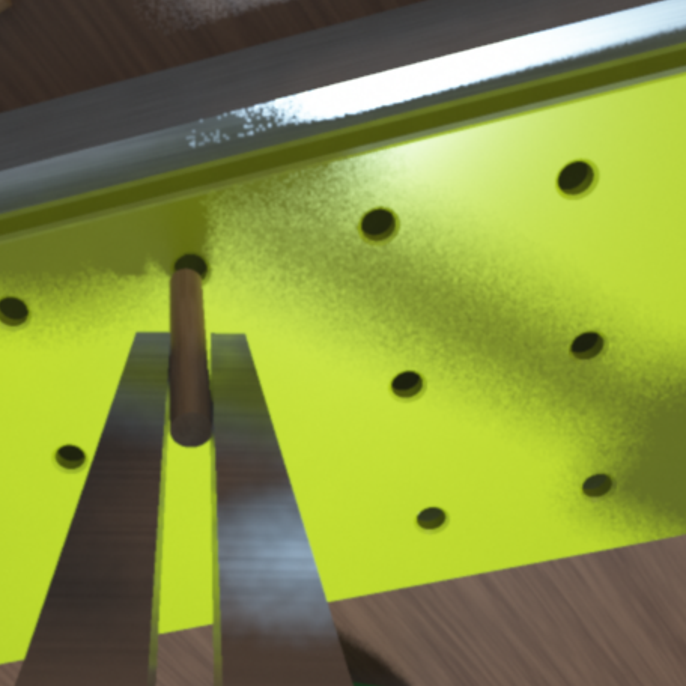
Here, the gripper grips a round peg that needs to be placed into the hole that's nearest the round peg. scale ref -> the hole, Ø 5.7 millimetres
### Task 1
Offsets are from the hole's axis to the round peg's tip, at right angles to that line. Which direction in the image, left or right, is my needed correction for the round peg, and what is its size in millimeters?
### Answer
Right, 1 mm

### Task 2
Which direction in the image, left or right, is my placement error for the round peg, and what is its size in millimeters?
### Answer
Left, 1 mm

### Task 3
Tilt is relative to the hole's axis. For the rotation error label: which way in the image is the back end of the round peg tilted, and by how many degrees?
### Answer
Right, 2°
